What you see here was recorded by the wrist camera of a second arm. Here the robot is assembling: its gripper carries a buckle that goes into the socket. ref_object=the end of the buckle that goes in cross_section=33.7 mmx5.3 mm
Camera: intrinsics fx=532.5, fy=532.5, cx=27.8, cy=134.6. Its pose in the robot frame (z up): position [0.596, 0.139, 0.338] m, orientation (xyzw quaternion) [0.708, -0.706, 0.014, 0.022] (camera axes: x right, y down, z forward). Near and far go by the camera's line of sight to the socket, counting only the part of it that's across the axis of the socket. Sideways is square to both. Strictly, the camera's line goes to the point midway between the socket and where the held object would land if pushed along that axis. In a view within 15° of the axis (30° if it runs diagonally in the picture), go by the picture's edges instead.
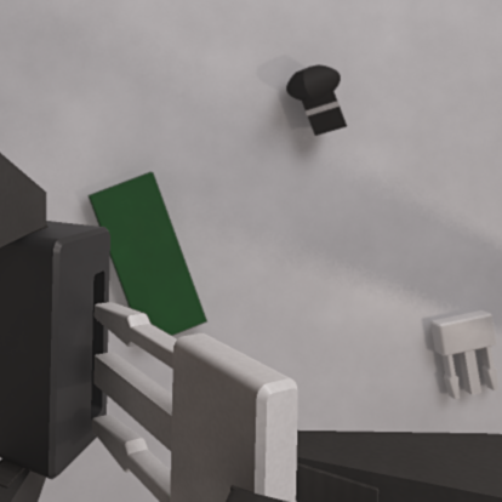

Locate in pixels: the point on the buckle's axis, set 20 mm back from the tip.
(154, 408)

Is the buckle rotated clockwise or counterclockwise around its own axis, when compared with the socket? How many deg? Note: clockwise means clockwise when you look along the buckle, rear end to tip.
2° counterclockwise

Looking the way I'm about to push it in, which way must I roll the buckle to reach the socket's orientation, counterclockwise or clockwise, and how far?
Clockwise, 2°.

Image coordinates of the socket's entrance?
(98, 344)

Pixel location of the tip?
(102, 366)

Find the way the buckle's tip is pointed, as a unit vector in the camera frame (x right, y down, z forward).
[-0.39, -0.02, 0.92]

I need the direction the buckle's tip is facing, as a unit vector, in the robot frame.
[0.01, 0.34, -0.94]

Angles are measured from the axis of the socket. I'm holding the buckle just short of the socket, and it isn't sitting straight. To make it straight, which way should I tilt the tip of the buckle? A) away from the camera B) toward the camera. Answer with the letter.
B

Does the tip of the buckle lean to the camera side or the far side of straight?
It leans to the far side, by 31°.

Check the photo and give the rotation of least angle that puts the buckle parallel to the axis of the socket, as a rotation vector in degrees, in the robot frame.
[33, 0, 0]

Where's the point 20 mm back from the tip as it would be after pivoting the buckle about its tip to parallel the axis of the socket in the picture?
(187, 389)

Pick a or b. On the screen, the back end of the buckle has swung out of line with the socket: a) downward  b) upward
a

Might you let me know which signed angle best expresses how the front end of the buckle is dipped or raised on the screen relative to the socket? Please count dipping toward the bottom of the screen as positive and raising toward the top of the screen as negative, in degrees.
-14°

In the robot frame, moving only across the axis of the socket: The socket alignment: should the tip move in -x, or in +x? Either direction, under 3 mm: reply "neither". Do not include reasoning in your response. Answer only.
+x

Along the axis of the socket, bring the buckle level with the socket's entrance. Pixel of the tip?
(95, 364)
